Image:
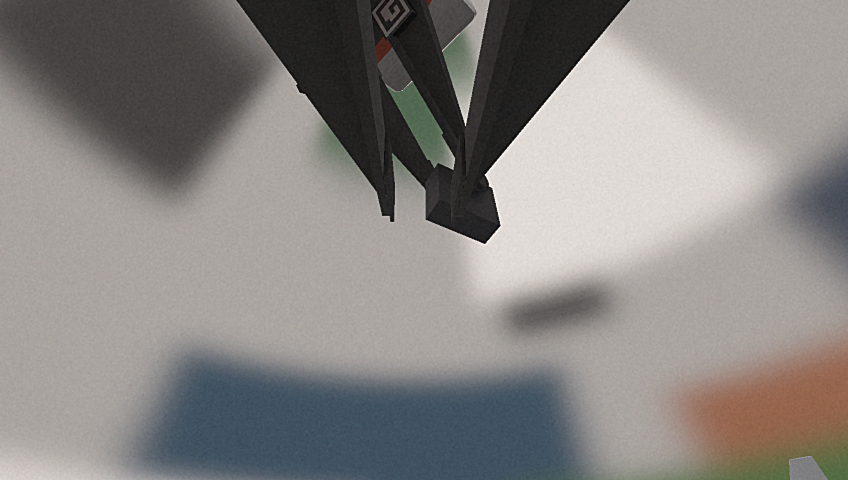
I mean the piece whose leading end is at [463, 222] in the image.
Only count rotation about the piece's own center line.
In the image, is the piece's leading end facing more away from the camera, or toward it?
toward

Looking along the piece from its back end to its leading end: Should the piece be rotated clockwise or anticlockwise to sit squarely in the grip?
anticlockwise

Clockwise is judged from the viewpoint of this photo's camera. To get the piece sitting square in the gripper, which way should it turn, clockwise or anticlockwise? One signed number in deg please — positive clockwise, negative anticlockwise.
17.3

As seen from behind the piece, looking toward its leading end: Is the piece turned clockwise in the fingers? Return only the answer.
yes

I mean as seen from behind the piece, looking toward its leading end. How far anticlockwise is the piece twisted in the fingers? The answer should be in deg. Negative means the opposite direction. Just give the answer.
-17.3
